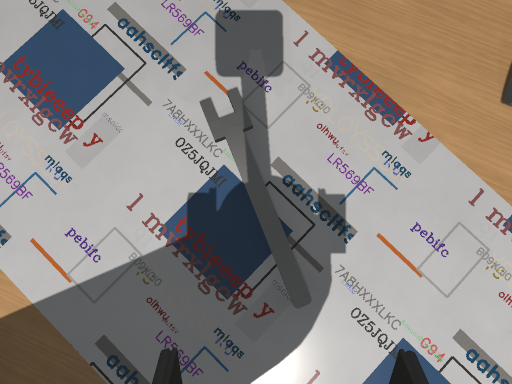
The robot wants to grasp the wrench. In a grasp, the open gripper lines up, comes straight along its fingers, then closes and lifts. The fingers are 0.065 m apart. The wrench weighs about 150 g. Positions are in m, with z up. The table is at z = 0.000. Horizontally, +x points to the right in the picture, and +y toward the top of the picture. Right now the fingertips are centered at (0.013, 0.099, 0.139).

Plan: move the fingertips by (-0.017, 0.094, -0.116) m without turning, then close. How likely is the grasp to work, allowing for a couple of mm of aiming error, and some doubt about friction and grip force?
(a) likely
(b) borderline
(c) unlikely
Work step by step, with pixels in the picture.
Open fingertips: (196, 154) and (293, 155)
Their height above the table: 0.023 m
Way in: clear.
Between the pads: nothing. They close 0.011 m short of it.
Answer: c
